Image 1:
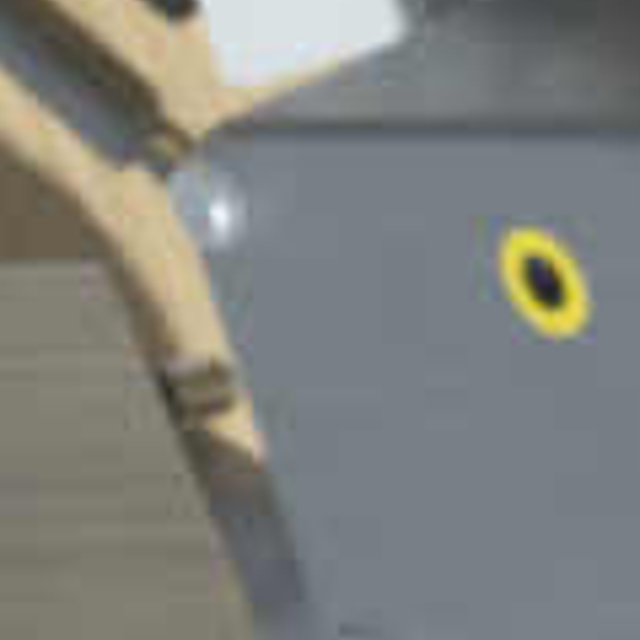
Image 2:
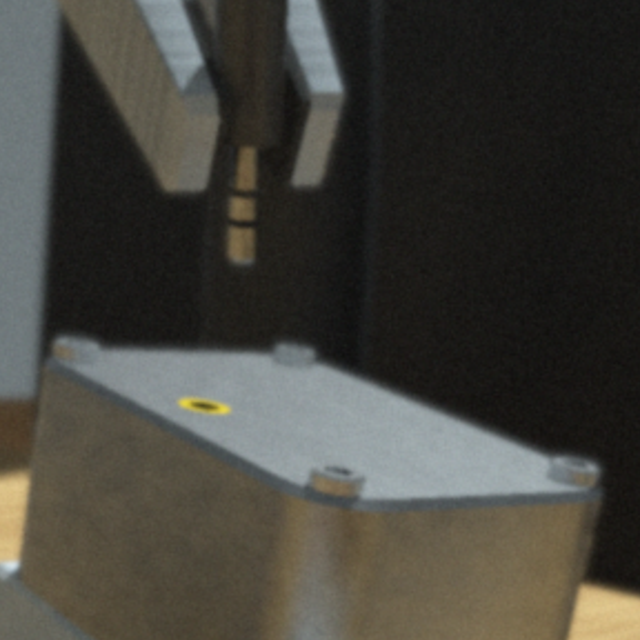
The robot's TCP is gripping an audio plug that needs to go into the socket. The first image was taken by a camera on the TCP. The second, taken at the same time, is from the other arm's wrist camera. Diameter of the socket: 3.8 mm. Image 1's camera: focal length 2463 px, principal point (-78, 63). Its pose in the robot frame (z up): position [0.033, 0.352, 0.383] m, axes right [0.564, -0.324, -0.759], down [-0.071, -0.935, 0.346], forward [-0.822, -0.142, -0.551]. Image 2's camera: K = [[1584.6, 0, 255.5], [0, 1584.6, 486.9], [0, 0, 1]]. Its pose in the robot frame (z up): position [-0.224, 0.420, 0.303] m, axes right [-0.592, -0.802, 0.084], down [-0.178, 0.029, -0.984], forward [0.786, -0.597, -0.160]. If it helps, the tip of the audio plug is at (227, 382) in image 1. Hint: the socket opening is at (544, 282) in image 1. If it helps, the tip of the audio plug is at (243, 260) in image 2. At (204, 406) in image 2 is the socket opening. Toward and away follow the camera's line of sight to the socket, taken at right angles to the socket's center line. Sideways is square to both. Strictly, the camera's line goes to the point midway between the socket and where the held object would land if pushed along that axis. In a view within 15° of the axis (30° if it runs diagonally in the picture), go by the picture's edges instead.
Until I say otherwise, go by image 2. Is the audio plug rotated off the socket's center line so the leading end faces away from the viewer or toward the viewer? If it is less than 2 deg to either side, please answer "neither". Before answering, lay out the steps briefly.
If it were straight, the audio plug would be seen about 83° from end-on
It's seen about 74° from end-on
Its back end leans 83 - 74 = 9° toward the viewer, so its leading end points away from the viewer
Answer: away
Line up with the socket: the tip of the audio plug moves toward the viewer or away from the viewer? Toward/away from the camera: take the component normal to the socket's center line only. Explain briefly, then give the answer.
Image 2: leading end at (243, 260), socket at (204, 406)
Image 1: leading end at (227, 382), socket at (544, 282)
Let g be the gap along the axis, d the offset away from image 2's camera, and s the offset to the right in image 2
s ≈ 1.8 mm
In image 2 it looks 17.5 mm out along the axis: 0.98 g + 0.22 d = 17.5
In image 1 it looks -3.5 mm across the axis (down is positive): 0.85 d + 0.53 s = -3.5
Solving: g = 19.0 mm, d = -5.2 mm
Answer: away
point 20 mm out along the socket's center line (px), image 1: (280, 425)
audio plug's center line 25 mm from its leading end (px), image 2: (250, 40)
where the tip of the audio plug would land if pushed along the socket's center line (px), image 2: (217, 418)
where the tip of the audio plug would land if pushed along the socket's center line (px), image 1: (475, 251)
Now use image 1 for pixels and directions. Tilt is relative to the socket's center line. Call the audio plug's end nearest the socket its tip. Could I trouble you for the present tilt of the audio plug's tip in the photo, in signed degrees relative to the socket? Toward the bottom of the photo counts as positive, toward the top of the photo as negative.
+11°
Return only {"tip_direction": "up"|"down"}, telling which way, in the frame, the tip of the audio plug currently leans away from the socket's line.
{"tip_direction": "down"}
